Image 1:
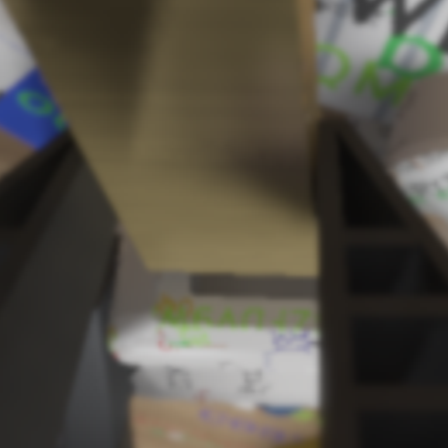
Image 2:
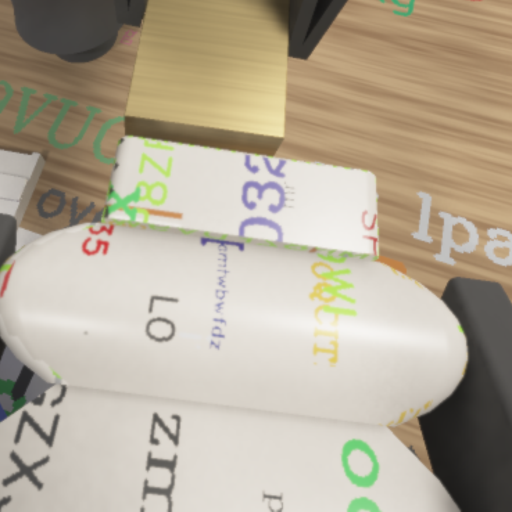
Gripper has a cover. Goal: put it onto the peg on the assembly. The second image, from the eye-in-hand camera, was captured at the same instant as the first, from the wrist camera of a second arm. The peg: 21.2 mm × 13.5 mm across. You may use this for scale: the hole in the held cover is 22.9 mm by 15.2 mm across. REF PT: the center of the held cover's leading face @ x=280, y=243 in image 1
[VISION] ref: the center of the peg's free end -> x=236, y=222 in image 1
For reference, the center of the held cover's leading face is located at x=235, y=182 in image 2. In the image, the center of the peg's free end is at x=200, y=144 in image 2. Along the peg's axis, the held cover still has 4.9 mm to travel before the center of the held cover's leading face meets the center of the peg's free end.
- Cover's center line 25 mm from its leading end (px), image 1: x=289, y=304
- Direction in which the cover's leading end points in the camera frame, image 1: [-0.02, -0.45, -0.89]
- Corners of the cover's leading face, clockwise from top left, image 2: x=118, y=133, x=379, y=171, x=325, y=219, x=122, y=190
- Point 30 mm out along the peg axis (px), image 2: x=168, y=400
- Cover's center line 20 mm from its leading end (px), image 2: x=220, y=352
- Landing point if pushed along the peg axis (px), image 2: x=238, y=147
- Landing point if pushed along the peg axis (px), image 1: x=278, y=229

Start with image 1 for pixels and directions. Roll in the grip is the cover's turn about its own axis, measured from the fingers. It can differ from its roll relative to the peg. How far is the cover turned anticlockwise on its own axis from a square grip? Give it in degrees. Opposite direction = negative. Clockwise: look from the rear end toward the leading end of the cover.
0

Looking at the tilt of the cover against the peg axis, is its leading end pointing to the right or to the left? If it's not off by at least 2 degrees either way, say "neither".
neither

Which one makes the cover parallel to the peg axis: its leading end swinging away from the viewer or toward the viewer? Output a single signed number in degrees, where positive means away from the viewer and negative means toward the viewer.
0

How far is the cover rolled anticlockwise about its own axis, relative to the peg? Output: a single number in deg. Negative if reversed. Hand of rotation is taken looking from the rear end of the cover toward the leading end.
0

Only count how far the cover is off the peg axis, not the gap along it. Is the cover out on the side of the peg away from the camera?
No

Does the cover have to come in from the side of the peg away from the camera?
No

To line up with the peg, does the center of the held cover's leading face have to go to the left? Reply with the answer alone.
Yes

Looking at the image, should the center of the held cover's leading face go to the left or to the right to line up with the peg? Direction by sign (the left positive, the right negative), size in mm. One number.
5.0

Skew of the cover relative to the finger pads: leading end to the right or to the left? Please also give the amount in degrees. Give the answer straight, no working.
0 degrees
